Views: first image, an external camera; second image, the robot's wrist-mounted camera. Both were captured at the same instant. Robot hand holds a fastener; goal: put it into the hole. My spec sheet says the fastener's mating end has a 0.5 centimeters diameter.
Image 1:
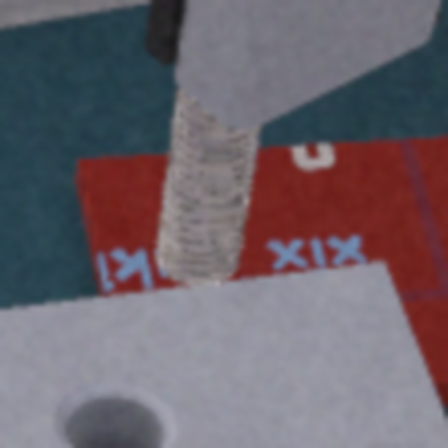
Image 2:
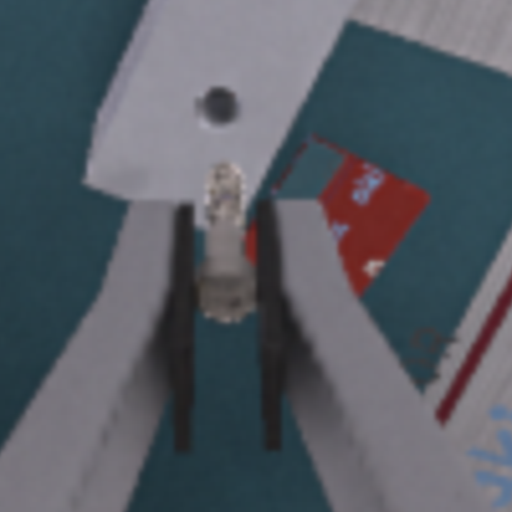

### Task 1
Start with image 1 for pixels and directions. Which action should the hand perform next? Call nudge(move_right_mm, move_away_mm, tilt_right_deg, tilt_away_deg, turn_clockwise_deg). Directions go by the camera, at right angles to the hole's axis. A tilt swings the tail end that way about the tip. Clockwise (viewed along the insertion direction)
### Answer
nudge(-3.4, -4.5, 0, 0, 0)
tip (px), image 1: x=197, y=258
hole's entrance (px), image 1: x=116, y=424
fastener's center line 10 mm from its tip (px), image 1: x=215, y=133
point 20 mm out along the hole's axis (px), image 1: x=148, y=181
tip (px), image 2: x=225, y=176
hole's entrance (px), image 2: x=219, y=109
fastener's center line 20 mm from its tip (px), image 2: x=226, y=252
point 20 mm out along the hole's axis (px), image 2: x=219, y=176
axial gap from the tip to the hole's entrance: 10.2 mm
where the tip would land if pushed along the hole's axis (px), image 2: x=224, y=143
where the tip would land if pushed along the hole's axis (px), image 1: x=179, y=378
